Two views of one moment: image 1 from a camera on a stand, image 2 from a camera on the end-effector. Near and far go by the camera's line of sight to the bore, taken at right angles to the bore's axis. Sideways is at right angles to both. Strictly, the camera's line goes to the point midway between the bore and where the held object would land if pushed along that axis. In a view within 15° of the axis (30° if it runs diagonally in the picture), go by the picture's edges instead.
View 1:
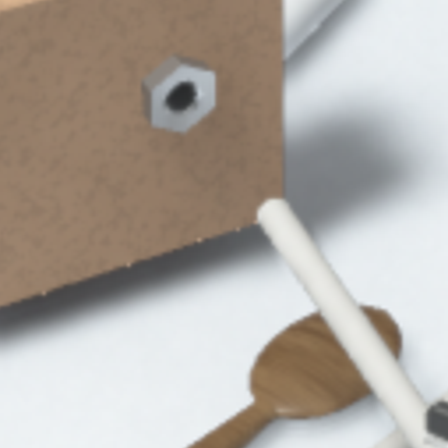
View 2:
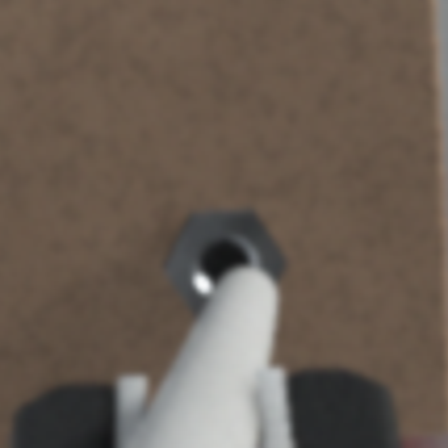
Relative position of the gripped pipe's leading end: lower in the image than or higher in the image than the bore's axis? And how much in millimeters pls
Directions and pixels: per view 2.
Higher, 1.1 mm
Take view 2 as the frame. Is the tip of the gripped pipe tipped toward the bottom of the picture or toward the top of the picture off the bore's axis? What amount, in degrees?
Down, 1°
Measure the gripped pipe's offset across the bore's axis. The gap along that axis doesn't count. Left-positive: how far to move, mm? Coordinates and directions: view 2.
1.0 mm
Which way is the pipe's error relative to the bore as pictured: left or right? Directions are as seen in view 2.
Right
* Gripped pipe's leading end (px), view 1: (272, 212)
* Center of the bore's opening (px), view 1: (183, 99)
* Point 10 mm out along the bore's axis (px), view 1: (202, 123)
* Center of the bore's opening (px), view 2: (226, 266)
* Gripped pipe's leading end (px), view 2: (246, 299)
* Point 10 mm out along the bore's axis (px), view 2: (228, 274)
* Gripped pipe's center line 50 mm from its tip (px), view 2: (221, 370)
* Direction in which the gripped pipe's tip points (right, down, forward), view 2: [0.02, -0.14, 0.99]
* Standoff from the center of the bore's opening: 45.1 mm
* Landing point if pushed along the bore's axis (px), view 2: (232, 258)
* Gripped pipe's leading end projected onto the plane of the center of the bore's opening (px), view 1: (178, 96)
